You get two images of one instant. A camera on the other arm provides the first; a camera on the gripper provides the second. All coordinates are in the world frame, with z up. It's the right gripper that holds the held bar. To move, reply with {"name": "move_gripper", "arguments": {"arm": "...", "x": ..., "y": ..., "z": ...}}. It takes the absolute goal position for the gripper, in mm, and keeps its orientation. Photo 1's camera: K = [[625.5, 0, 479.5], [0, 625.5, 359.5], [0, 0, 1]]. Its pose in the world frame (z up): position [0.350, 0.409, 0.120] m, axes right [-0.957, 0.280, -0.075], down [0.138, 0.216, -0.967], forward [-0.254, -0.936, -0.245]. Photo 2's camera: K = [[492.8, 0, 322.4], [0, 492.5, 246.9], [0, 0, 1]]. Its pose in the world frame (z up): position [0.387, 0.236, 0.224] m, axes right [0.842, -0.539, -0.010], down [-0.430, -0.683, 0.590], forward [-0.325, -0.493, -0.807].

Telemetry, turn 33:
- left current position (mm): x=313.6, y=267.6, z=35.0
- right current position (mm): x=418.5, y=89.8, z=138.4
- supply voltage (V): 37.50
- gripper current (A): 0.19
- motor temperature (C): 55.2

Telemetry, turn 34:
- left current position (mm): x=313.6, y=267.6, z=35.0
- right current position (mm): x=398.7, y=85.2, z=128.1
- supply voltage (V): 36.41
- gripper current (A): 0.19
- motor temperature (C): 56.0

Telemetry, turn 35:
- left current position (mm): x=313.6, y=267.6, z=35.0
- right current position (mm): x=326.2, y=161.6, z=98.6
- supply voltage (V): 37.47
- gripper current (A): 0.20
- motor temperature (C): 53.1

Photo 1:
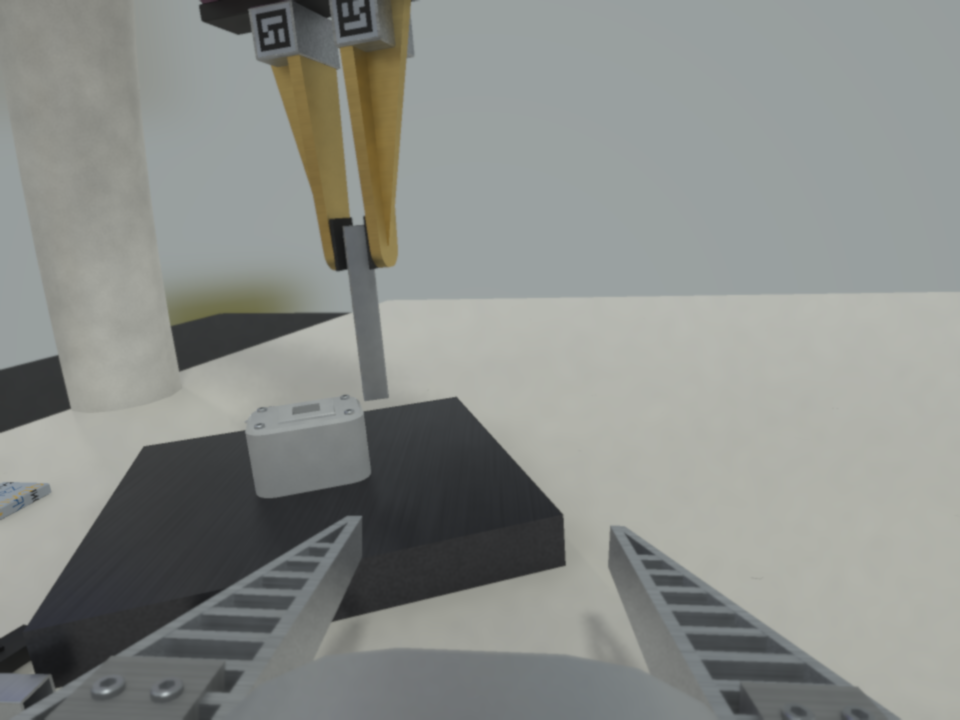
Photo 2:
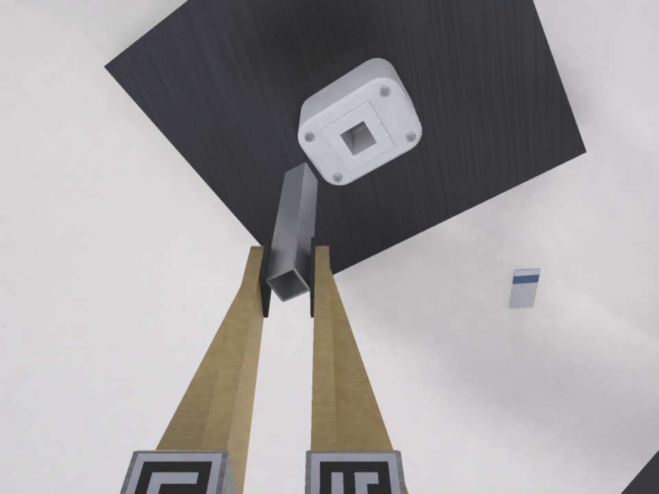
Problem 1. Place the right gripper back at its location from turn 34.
{"name": "move_gripper", "arguments": {"arm": "right", "x": 398.7, "y": 85.2, "z": 128.1}}
